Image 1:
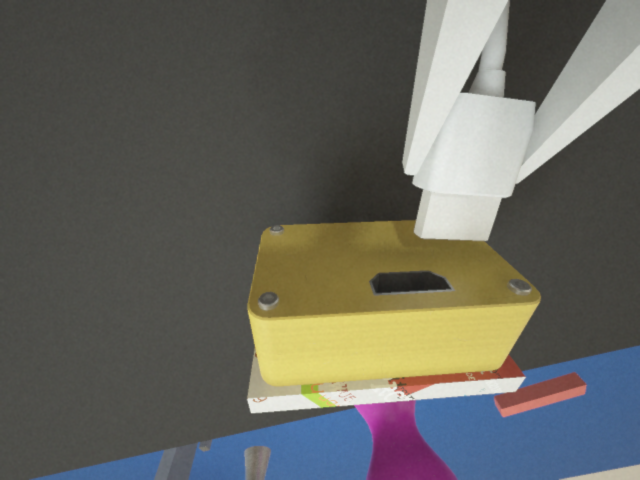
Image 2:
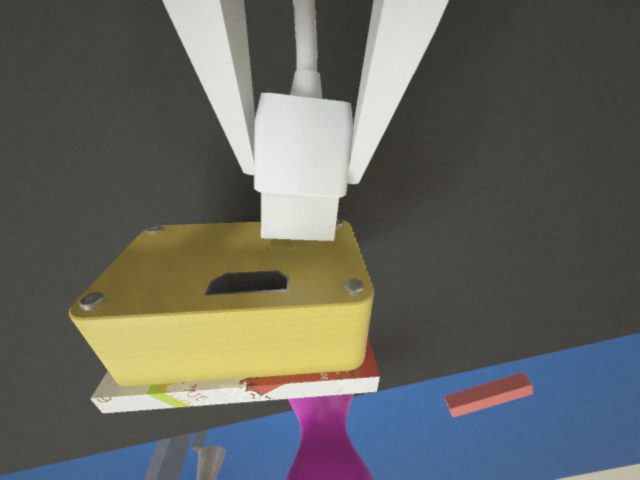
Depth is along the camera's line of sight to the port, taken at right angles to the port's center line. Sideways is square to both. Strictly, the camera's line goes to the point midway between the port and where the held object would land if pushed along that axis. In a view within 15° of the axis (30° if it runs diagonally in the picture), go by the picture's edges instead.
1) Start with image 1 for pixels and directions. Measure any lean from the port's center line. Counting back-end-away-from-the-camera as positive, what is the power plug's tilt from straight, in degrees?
13 degrees
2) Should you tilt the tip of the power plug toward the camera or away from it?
away
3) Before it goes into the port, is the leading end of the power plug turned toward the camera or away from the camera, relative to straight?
toward
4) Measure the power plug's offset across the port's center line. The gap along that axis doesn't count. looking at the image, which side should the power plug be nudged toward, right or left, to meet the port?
left
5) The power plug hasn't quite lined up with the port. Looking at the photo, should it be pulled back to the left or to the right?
It should be pulled back to the left.
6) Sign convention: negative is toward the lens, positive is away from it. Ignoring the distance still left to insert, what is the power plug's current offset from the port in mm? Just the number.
15.6
